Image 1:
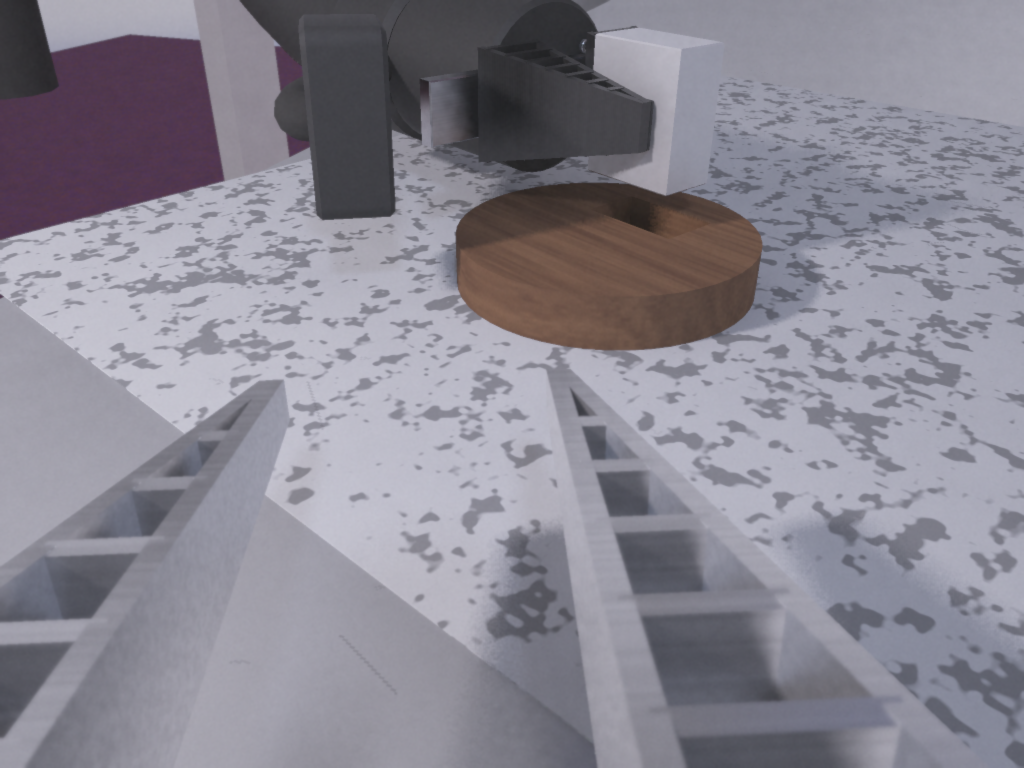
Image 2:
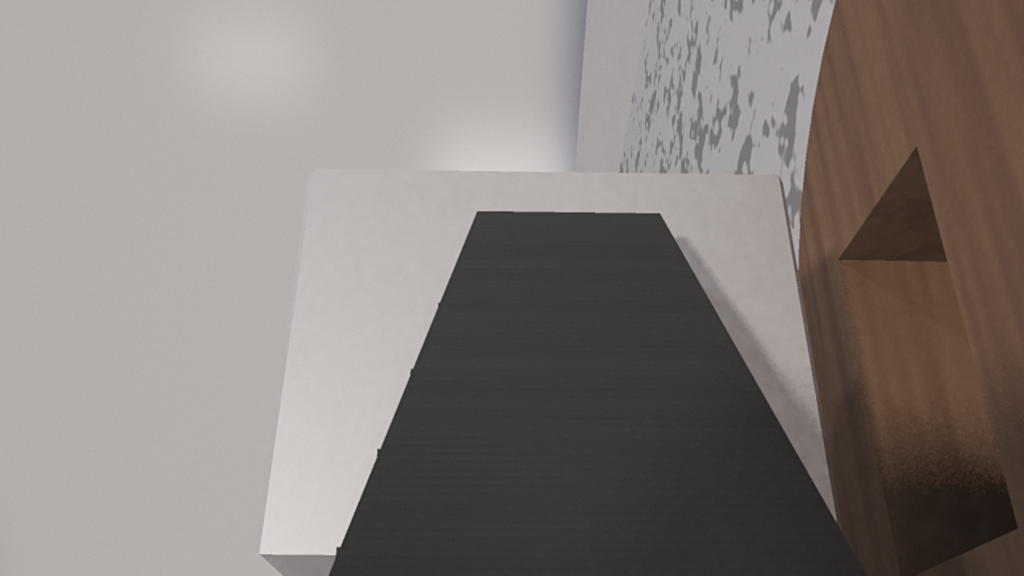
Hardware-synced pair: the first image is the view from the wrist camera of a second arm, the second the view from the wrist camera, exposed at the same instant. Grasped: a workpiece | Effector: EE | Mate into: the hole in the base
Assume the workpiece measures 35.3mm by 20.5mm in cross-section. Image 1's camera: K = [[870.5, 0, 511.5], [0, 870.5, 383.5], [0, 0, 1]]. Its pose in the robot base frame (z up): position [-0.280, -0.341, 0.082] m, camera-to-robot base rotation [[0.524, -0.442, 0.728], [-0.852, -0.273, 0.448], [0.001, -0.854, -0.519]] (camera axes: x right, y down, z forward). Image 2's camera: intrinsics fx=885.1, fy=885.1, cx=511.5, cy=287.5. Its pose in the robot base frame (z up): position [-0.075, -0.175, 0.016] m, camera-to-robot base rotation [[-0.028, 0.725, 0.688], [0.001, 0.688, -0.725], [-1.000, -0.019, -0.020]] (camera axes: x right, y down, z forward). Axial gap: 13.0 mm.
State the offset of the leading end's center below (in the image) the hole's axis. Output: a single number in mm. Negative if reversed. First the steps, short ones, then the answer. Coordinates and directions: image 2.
Leading end at (779, 391), hole at (908, 365)
Gap along the axis ≈ 13.0 mm
Pushed straight in, it lands at (915, 393)
Its miss has a component of 28.0 px down in the image
Scale that way ≈ 10.53 px/mm
Offset = 28.0 / 10.53 = 2.7 mm
Answer: 2.7
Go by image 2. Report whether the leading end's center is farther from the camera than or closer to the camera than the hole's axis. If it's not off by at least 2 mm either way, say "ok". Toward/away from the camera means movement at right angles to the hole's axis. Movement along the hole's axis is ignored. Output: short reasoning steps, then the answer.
Image 2: leading end at (779, 391), hole at (908, 365)
Image 1: leading end at (645, 177), hole at (649, 216)
Let g be the gap along the axis, d the offset away from image 2's camera, and s the offset downward in image 2
s ≈ 2.7 mm
In image 2 it looks 11.2 mm out along the axis: 0.9 g + 0.43 d - 0.01 s = 11.2
In image 1 it looks -2.2 mm across the axis (right is positive): 0.89 d - 0.45 s = -2.2
Solving: g = 13.0 mm, d = -1.1 mm
Answer: ok
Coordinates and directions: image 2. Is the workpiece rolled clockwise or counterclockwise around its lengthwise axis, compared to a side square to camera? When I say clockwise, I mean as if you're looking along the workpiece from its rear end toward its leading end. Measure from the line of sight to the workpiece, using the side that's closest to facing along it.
Counterclockwise
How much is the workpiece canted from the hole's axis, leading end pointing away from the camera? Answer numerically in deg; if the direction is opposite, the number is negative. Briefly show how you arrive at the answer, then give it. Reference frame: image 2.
If it were straight, the workpiece would be seen about 72° from end-on
It's seen about 73° from end-on
Its rear end leans 73 - 72 = 1° farther from the camera, so its leading end points closer to the camera
Answer: -1
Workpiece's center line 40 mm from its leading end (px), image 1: (657, 53)
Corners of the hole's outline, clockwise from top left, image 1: (589, 209), (631, 196), (711, 223), (669, 239)
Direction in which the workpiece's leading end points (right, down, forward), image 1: [-0.01, 0.86, 0.51]
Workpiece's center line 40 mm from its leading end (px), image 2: (355, 386)
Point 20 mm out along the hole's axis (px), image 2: (702, 362)
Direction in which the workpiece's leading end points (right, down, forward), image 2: [1.00, 0.01, 0.01]
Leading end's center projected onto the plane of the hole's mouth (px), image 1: (642, 214)
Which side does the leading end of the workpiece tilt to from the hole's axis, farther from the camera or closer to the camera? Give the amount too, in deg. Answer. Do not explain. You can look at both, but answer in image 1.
Closer, 1°
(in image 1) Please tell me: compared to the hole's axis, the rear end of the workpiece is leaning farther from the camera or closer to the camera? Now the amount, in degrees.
Farther, 1°
